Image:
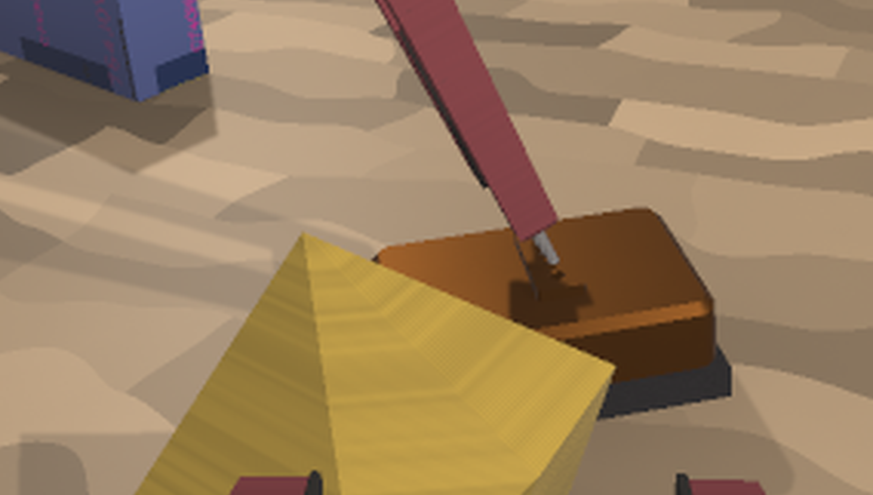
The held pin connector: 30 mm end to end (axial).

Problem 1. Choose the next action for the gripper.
Swing the held pin connector's top 21° right, pivoting on its leading end. Turn it 6° clockwise, as seen from its top. Shift the held pin connector 1 mm right. Then slide it straight in.
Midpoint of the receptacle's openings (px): (548, 255)
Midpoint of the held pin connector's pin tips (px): (542, 246)
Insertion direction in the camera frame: [0.07, 0.92, 0.38]
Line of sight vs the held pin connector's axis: 61°
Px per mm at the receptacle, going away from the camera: 2.5
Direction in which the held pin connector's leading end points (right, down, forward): [0.42, 0.83, 0.36]
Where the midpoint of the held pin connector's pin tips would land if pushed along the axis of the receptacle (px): (543, 255)
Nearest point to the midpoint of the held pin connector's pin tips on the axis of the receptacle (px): (547, 246)
